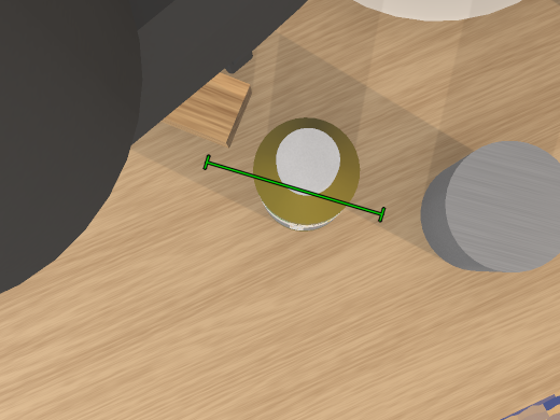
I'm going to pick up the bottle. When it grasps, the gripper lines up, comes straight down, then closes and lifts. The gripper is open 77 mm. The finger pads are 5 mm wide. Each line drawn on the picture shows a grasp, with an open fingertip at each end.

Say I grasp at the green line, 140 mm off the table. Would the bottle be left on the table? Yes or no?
Yes
